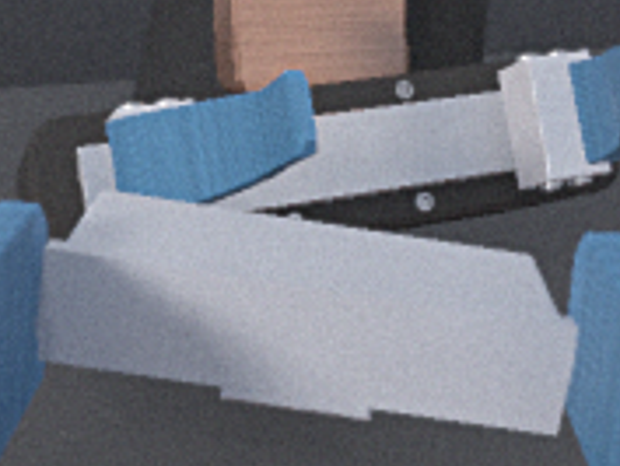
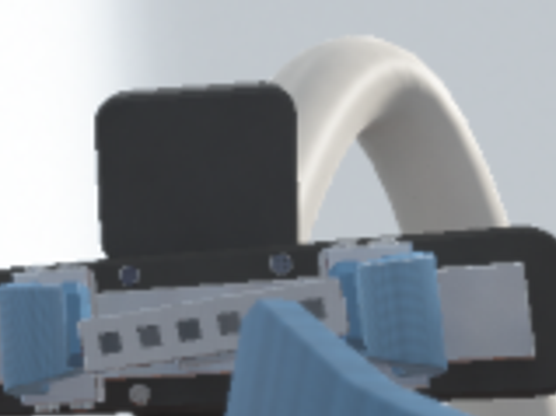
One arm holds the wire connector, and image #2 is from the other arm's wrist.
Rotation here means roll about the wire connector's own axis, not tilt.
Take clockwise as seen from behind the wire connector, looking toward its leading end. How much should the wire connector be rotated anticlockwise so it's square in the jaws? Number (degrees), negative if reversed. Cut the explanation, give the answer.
6
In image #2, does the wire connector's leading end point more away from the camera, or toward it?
toward
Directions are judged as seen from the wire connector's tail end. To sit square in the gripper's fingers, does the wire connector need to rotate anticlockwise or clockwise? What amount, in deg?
anticlockwise, 6°
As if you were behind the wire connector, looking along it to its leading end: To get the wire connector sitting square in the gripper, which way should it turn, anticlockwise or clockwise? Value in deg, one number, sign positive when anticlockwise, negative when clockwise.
6
